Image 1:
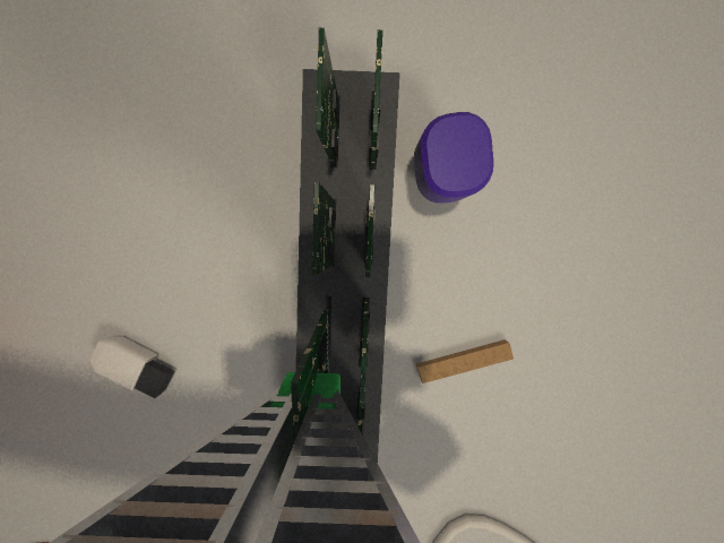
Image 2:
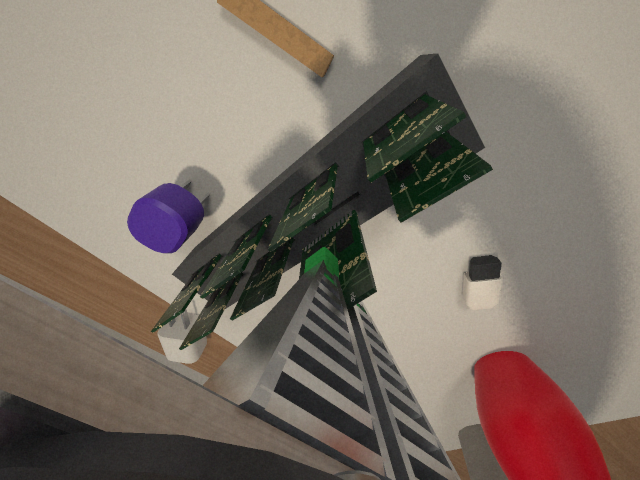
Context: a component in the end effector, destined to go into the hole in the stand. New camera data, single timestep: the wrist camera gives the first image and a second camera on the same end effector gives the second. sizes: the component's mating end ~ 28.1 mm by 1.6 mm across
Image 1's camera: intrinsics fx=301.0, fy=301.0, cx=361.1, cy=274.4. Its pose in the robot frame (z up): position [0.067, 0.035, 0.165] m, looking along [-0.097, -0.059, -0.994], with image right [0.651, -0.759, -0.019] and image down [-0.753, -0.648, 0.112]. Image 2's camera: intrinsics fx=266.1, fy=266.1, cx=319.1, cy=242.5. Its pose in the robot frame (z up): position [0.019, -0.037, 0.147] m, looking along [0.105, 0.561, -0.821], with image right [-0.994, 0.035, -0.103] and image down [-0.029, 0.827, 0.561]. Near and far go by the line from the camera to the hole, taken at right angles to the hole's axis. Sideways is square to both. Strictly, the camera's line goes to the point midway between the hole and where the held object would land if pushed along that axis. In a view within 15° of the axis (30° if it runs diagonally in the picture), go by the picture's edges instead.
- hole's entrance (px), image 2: (334, 209)
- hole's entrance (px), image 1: (328, 326)
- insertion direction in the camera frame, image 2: [0.10, -0.56, 0.82]
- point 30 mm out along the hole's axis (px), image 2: (330, 244)
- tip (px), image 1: (326, 344)
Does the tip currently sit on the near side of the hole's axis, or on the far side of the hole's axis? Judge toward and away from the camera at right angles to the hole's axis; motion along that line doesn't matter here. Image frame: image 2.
near side
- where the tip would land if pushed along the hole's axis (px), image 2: (332, 206)
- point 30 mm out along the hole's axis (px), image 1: (317, 350)
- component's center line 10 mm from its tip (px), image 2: (328, 243)
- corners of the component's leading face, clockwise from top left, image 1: (323, 309), (328, 309), (329, 377), (325, 377)
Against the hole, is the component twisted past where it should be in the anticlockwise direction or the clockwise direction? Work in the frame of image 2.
anticlockwise
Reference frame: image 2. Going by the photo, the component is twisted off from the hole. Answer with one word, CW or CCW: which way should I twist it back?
CW
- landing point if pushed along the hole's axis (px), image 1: (333, 327)
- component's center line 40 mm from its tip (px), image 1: (304, 414)
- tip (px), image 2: (328, 231)
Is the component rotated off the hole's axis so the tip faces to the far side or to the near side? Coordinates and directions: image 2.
far side
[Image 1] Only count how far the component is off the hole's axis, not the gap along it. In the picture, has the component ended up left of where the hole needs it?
No
